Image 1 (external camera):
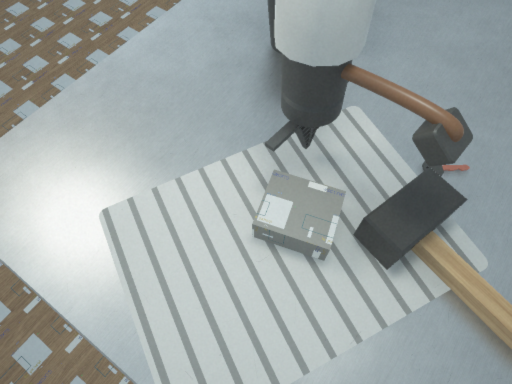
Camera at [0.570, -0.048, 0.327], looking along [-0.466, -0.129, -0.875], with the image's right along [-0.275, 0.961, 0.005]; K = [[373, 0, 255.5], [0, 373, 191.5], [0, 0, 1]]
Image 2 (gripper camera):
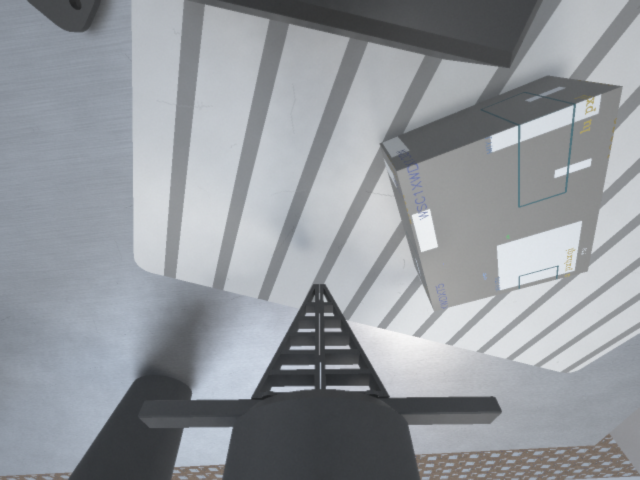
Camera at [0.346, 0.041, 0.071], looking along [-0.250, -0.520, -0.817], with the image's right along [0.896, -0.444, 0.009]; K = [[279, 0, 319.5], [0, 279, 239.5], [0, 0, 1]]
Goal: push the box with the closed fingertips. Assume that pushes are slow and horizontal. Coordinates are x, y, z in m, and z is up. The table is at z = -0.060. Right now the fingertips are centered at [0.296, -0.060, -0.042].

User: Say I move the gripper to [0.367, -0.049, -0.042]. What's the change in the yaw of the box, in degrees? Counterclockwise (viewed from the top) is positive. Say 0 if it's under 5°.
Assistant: 0

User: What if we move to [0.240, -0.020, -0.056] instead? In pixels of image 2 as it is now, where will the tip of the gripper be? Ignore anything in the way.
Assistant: [201, 257]
